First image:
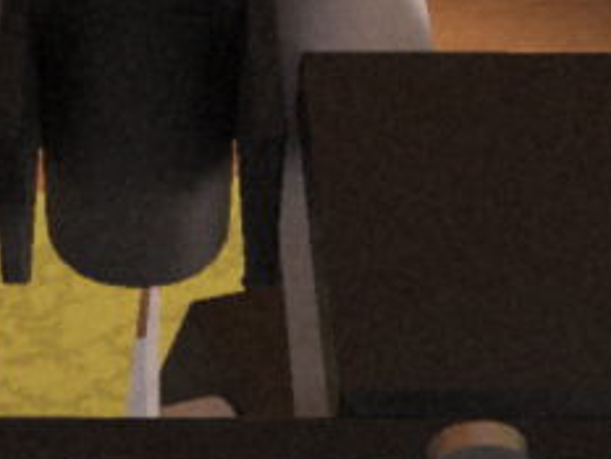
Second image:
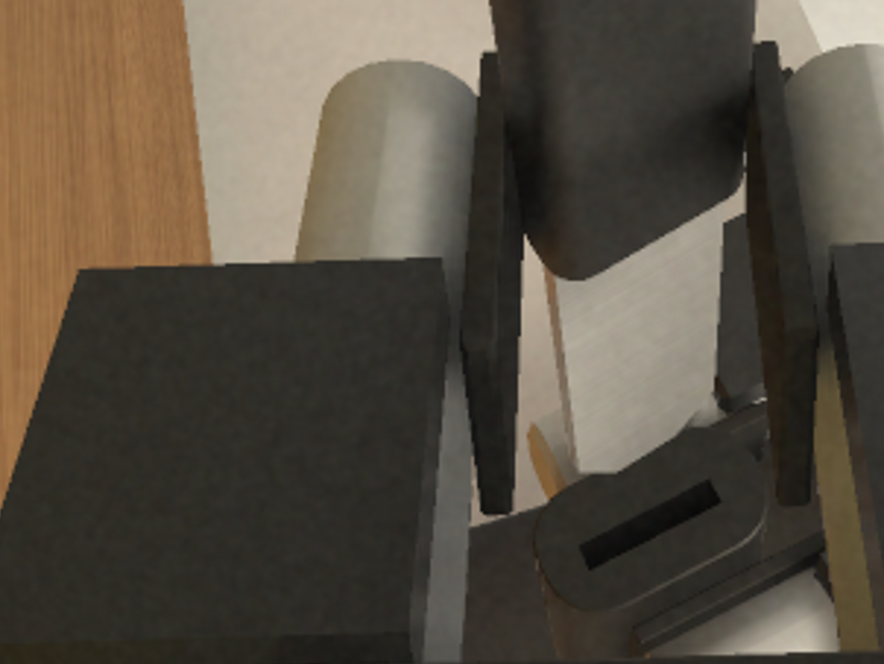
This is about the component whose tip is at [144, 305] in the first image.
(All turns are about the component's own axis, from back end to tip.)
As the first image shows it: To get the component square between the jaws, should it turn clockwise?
No

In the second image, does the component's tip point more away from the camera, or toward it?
Away
